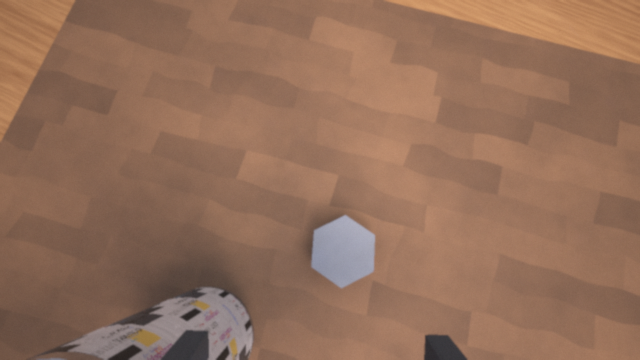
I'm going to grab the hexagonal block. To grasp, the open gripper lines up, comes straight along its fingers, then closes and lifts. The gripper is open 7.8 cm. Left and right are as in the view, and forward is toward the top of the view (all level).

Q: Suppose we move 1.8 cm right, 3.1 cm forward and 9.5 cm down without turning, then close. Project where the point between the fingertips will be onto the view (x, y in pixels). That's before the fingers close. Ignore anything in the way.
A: (343, 247)

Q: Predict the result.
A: It's held firmly, and lifts cleanly.
